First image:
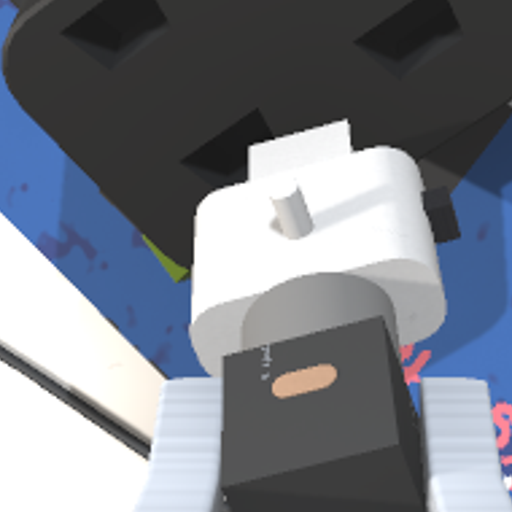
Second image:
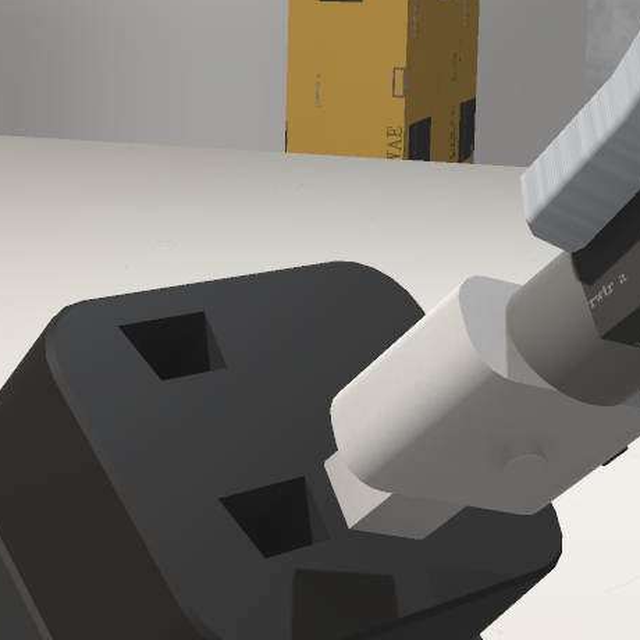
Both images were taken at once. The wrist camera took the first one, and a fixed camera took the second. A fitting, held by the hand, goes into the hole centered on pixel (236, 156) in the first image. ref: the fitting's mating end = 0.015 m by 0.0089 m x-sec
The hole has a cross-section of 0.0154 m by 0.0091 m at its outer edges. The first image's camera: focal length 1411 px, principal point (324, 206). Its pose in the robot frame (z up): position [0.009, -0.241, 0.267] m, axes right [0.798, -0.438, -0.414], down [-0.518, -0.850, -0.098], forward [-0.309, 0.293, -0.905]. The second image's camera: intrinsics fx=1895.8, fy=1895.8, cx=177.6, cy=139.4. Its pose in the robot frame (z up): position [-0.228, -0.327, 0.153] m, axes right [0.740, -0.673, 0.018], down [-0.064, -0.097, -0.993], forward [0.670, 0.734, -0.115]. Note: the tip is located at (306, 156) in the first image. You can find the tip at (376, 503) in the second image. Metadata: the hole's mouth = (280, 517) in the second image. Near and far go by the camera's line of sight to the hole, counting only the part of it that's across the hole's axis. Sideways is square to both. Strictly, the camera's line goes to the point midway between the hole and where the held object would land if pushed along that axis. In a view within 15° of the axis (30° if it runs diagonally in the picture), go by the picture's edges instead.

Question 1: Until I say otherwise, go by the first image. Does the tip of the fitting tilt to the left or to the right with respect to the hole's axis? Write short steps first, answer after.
Tip at (306, 156)
50 mm back along its center line: (322, 385)
If it were straight, that would be at (301, 362)
The difference has a component of 22.8 px to the right
At about 8.51 px/mm, that's 22.8 / 8.51 = 2.7 mm
Its tail end leans asin(2.7 / 50) = 3° that way, so its tip points to the left
So: Left
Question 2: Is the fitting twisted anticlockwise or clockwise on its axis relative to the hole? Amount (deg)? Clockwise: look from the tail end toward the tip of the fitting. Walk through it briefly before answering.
Across its tip, its midline runs from (261, 168) to (352, 143)
Matched to the hole, that would run from (269, 180) to (344, 130)
So it's rolled about 21° clockwise
So: Clockwise, 21 degrees
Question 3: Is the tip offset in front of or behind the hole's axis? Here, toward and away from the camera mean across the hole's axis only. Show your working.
The first image: tip at (306, 156), hole at (236, 156)
The second image: tip at (376, 503), hole at (280, 517)
Let g be the gap along the axis, d the offset away from the first image's camera, and s the offset to the right in the first image
s ≈ 10.4 mm
In the first image it looks -1.2 mm out along the axis: 0.48 g + 0.87 d - 0.04 s = -1.2
In the second image it looks 9.7 mm out along the axis: 0.73 g - 0.61 d + 0.3 s = 9.7
Solving: g = 5.7 mm, d = -4.0 mm
So: In front
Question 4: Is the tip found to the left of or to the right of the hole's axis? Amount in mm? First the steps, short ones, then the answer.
Tip at (306, 156), hole at (236, 156)
Gap along the axis ≈ 5.6 mm
Pushed straight in, it lands at (307, 138)
Its miss has a component of 68.9 px to the right
Scale that way ≈ 6.62 px/mm
Offset = 68.9 / 6.62 = 10.4 mm
So: Right, 10.4 mm
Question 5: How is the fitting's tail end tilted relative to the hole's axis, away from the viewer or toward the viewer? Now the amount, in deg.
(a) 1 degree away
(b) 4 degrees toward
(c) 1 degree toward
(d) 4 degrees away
d
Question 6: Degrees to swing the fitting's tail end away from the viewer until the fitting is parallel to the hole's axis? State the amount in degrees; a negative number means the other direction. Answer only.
-4
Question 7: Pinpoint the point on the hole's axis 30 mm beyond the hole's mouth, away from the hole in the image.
(224, 264)
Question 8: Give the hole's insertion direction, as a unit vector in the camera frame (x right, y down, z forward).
[0.00, -0.51, 0.86]
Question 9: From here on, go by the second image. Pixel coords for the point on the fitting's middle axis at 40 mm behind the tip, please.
(582, 337)
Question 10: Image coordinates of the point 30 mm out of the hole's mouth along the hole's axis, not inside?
(412, 377)
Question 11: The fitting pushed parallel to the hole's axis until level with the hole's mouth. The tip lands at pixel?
(353, 527)
